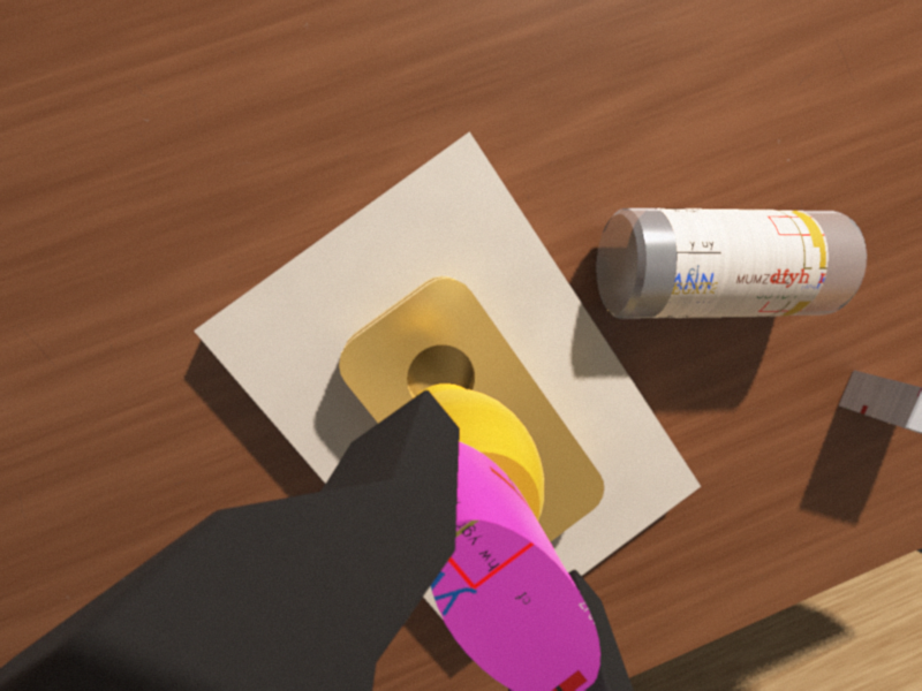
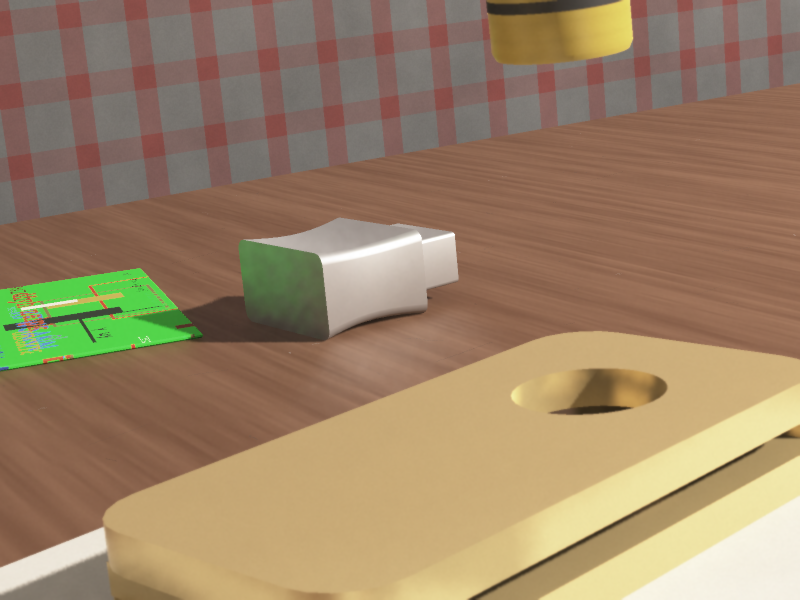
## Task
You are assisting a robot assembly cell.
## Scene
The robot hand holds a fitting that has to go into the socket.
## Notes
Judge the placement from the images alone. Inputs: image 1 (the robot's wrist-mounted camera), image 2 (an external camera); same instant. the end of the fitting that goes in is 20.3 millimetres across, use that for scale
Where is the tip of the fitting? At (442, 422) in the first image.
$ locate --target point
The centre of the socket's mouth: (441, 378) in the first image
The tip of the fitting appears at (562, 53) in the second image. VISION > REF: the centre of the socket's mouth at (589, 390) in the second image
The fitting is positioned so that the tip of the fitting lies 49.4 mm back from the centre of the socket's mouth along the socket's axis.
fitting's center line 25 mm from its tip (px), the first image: (459, 465)
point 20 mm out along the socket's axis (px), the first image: (448, 393)
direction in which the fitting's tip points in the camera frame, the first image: [-0.18, -0.20, 0.96]
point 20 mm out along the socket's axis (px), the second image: (580, 259)
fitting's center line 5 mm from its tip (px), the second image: (559, 18)
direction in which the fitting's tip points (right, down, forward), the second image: [0.12, 0.96, 0.27]
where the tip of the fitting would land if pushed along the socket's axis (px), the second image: (585, 381)
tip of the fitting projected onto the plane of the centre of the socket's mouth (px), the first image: (427, 376)
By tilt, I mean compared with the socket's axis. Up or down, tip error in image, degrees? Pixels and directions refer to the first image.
Up 2°
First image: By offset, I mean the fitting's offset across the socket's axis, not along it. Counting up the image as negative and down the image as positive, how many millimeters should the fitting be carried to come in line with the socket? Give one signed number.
+0.8 mm
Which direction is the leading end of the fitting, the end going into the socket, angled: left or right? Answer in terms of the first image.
left
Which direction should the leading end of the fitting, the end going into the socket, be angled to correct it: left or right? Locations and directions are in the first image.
right
